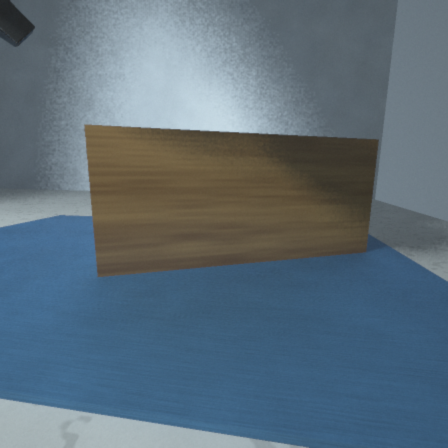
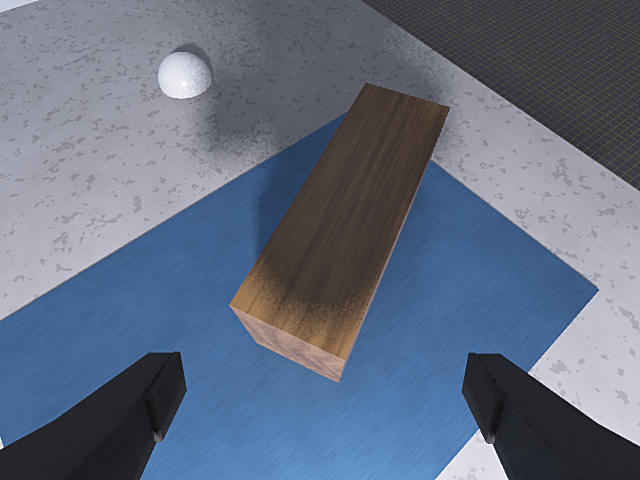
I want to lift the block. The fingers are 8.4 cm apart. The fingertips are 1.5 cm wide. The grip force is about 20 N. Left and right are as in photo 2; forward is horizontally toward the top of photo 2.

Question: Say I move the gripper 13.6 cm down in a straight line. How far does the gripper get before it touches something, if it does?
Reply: About 12.8 cm
